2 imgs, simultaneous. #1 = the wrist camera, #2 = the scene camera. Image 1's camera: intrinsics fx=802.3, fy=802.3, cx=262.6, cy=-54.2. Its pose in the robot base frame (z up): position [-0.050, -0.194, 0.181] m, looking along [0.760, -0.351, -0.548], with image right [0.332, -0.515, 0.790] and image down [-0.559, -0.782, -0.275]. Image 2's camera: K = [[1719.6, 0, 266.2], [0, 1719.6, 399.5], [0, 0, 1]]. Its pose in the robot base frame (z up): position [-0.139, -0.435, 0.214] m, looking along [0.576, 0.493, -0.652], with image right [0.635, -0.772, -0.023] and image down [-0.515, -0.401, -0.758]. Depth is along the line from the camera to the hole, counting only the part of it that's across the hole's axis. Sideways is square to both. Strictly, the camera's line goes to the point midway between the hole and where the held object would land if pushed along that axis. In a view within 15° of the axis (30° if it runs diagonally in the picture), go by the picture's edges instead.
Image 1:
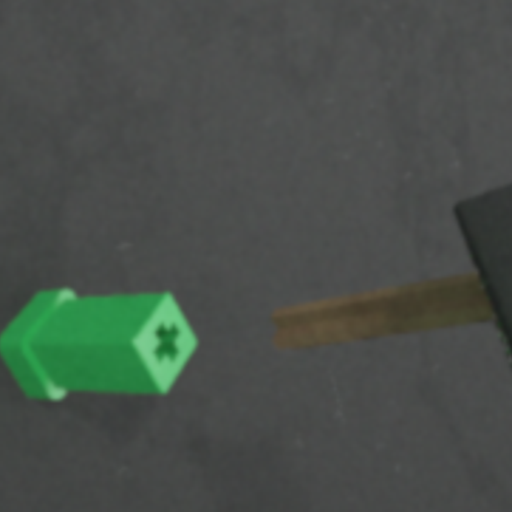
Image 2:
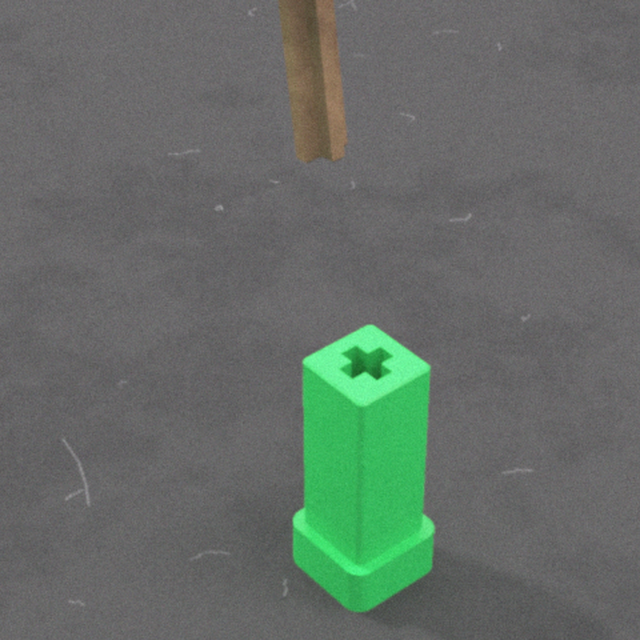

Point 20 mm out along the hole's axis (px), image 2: (368, 258)
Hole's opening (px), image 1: (167, 342)
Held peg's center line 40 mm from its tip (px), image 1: (463, 299)
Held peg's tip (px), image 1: (281, 329)
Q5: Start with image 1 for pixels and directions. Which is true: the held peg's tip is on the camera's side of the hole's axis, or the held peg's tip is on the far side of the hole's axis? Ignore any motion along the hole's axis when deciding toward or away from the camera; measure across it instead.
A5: Camera's side
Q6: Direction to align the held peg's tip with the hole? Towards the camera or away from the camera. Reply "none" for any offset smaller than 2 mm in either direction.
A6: Away
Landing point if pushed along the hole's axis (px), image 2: (322, 352)
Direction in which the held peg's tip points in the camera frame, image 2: [0.12, 0.82, 0.56]
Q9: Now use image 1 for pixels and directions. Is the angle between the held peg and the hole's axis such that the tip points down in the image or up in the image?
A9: Down
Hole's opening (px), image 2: (366, 362)
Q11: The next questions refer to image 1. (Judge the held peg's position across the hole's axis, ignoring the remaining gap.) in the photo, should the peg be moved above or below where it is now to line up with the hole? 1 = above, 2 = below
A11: 2
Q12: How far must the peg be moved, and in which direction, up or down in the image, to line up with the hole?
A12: 2 mm down
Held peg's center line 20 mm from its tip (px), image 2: (308, 21)
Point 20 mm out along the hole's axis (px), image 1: (237, 342)
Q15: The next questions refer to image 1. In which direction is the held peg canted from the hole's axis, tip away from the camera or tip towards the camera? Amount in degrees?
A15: Away, 6°
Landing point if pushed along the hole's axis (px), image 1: (144, 331)
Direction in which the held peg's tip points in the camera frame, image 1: [-0.72, 0.40, 0.57]
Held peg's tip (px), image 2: (322, 153)
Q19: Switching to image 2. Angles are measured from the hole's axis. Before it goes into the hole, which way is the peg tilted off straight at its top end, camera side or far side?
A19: Far side
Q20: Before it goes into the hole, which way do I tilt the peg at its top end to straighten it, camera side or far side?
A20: Camera side
